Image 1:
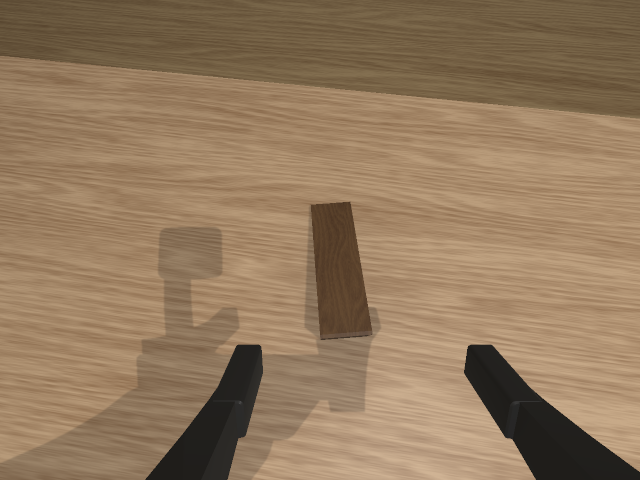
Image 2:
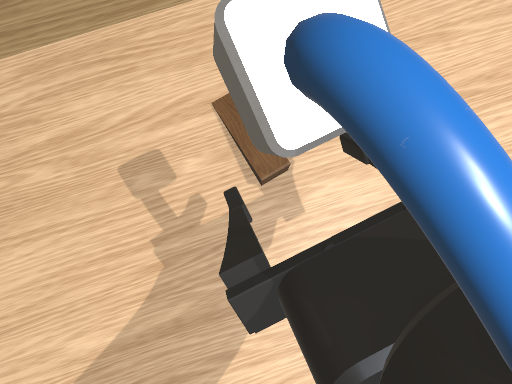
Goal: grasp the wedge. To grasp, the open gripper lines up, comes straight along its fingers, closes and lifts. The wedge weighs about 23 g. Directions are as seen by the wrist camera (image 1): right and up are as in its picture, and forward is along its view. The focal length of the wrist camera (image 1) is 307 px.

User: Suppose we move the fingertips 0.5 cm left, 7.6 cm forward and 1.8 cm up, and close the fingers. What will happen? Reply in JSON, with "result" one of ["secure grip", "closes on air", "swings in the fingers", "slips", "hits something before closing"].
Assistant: {"result": "secure grip"}
